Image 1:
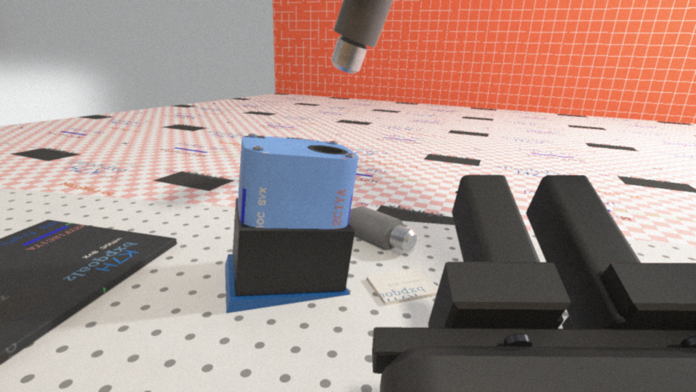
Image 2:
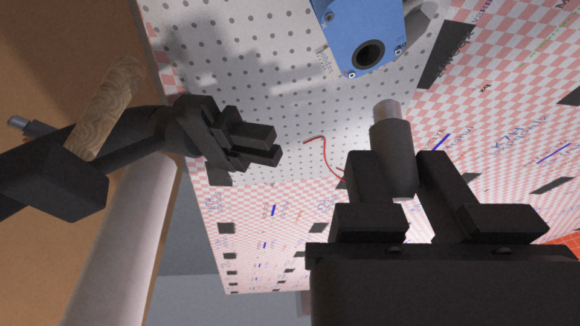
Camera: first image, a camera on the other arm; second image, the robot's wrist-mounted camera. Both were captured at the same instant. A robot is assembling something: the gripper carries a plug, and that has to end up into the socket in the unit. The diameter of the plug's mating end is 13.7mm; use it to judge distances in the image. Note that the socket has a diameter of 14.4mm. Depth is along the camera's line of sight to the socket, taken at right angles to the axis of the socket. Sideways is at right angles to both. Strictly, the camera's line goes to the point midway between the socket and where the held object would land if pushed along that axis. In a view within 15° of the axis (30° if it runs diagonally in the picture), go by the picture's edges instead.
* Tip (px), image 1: (343, 69)
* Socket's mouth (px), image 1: (327, 149)
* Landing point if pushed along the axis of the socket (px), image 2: (364, 59)
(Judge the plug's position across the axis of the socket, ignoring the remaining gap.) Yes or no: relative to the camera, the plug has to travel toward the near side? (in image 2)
Yes
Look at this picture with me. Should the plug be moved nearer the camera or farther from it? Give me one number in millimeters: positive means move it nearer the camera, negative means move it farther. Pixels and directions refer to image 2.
+1.6 mm
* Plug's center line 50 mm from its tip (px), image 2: (397, 198)
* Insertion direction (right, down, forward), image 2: [-0.13, -0.85, 0.51]
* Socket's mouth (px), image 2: (368, 55)
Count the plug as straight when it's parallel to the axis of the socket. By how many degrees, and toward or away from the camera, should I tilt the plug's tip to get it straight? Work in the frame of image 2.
7 degrees, away from the camera.
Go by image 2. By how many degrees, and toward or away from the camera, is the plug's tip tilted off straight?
7 degrees, toward the camera.
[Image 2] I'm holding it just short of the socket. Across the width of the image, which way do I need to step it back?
To the right.
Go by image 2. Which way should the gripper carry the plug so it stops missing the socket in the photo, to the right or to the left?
It should carry it to the right.
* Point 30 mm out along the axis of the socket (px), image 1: (336, 86)
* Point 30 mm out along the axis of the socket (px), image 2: (384, 89)
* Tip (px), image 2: (385, 104)
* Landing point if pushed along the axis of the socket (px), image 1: (332, 151)
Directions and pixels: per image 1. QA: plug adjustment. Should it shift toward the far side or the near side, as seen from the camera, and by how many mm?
Far side, 1.8 mm
